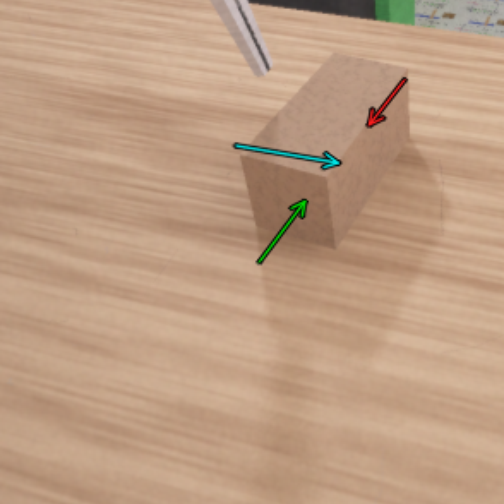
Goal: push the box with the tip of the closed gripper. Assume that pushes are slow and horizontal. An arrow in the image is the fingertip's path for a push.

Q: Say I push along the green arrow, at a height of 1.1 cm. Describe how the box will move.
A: It slides along with almost no turn.
